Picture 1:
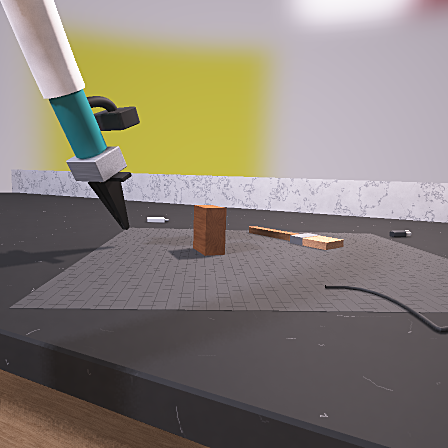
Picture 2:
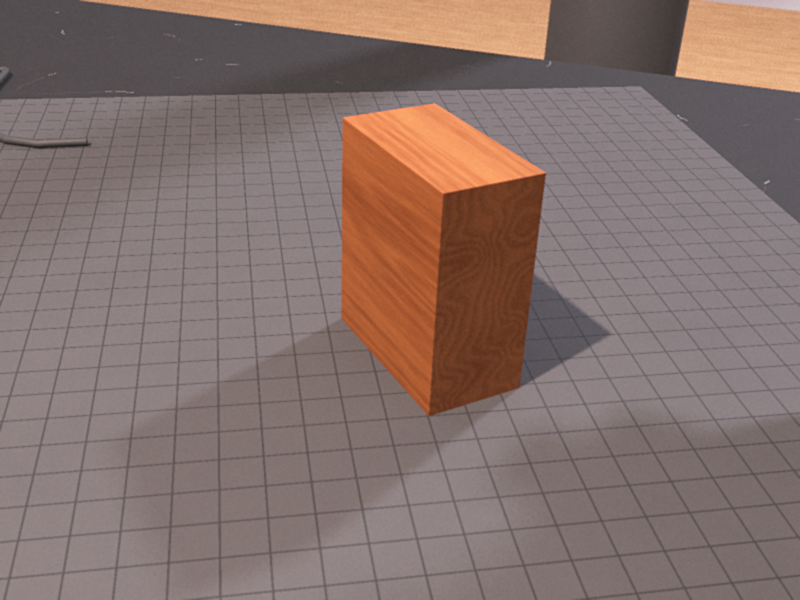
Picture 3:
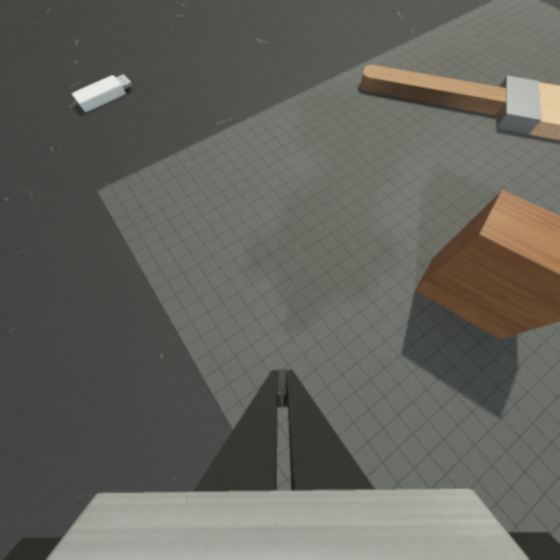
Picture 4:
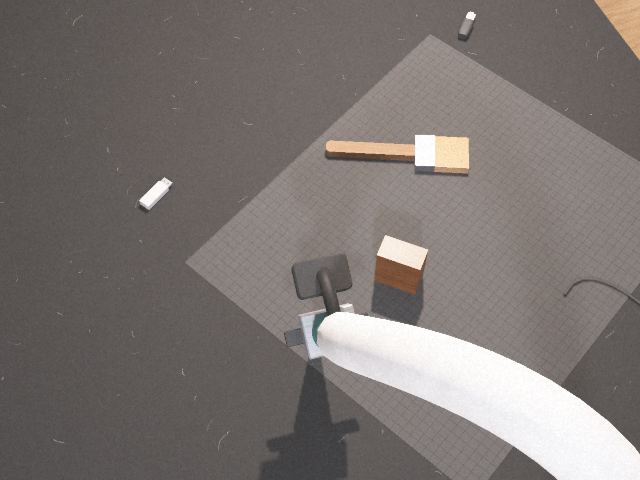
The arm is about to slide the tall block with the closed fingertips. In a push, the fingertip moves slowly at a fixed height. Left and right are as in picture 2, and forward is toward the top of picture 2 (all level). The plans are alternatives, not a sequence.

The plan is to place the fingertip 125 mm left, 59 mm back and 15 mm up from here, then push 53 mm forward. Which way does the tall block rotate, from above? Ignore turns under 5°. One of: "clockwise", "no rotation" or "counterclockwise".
no rotation

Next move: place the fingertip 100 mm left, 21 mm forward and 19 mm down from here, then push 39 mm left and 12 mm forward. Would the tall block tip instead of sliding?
No.

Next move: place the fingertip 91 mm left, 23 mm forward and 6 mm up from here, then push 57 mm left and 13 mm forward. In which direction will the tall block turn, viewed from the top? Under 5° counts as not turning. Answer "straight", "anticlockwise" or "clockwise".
anticlockwise

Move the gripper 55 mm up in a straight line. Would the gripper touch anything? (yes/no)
no

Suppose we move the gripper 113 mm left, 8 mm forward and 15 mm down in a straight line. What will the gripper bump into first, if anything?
The tall block

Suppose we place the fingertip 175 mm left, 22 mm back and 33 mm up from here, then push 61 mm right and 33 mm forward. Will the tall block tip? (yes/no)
yes

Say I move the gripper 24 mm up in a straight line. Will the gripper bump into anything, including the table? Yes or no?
No

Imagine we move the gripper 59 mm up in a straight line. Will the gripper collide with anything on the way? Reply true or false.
false

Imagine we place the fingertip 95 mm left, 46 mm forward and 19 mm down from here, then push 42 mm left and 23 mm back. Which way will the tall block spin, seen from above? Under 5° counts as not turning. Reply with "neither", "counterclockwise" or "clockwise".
counterclockwise

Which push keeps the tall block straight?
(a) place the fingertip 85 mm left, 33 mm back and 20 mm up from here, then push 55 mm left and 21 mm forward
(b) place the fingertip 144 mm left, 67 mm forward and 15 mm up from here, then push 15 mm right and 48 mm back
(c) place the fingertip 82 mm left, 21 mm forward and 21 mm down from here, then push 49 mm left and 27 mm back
(b)
